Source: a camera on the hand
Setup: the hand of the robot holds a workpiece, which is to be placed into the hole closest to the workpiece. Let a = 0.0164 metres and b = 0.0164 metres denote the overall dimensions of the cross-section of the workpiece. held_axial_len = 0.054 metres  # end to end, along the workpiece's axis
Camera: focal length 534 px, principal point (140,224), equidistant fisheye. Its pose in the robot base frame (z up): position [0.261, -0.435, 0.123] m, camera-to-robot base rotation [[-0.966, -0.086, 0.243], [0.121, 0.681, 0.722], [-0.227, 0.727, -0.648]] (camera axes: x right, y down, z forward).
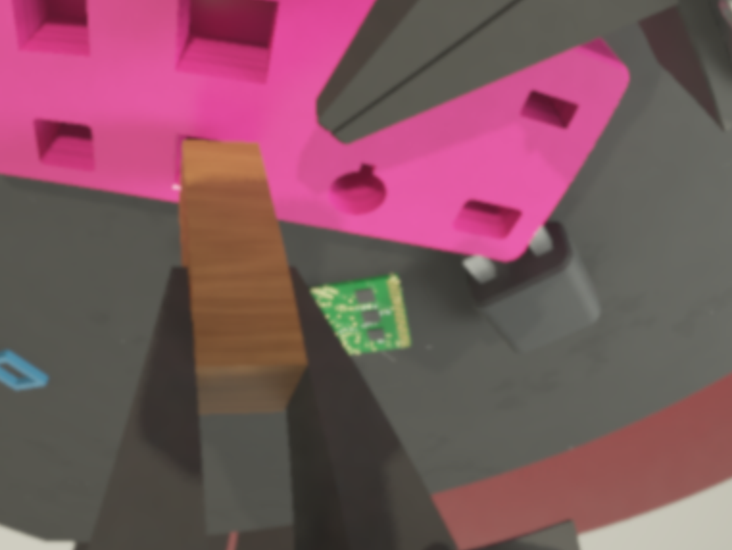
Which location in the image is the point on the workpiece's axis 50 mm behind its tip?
(241,372)

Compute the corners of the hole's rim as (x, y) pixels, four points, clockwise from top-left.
(177,135), (248,146), (239,197), (174,186)

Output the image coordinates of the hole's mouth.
(209,167)

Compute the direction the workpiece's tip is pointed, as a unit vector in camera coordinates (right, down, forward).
[0.02, -0.71, 0.71]

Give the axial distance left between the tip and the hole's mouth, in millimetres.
8 mm

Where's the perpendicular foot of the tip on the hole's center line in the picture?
(204,191)

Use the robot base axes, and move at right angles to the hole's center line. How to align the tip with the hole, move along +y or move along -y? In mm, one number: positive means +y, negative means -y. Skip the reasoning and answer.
7

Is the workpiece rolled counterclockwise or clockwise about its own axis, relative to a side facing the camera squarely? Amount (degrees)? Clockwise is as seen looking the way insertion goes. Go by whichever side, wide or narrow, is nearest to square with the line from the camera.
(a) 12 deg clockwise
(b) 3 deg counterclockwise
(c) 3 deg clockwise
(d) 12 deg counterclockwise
a

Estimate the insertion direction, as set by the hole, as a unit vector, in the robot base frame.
[0.00, 0.00, -1.00]

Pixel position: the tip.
(217,171)

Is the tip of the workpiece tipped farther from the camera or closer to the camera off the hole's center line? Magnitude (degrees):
Farther, 4 deg

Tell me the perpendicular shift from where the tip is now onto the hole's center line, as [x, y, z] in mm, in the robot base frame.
[3.1, 6.6, 0.0]

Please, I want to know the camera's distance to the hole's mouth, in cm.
13.0 cm

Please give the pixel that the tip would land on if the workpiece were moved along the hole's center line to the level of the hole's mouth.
(221,147)

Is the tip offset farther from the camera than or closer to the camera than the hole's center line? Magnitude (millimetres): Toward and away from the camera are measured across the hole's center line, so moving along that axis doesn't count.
Closer, 7 mm

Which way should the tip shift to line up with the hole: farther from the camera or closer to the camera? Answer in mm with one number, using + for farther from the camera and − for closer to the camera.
7

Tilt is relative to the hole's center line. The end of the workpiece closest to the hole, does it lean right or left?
It leans left.

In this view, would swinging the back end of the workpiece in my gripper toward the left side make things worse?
No
